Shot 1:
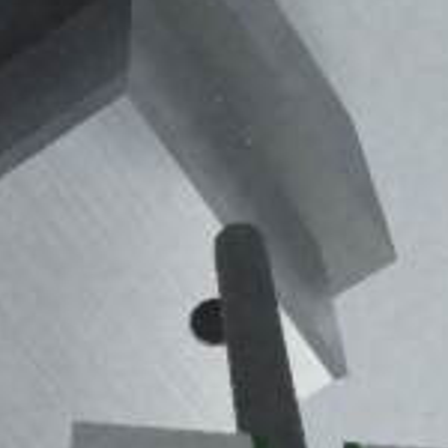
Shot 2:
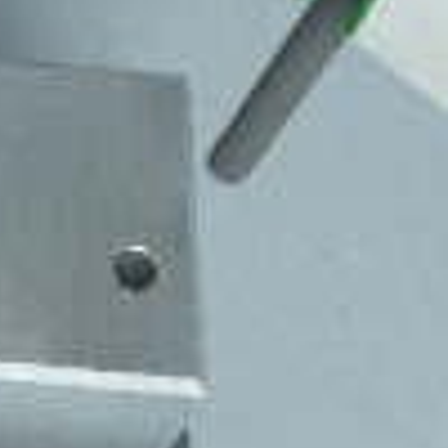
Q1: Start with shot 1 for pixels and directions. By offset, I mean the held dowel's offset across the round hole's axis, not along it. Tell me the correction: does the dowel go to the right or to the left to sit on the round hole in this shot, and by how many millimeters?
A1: To the left, 3.6 millimeters

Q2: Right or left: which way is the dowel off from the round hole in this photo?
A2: It's off to the right.

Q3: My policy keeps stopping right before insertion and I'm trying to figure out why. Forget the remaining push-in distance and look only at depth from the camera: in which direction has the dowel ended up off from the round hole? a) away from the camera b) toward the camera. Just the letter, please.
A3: b

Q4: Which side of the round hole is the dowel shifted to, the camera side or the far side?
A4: The camera side, 14.8 mm.

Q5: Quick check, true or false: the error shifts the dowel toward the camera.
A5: True
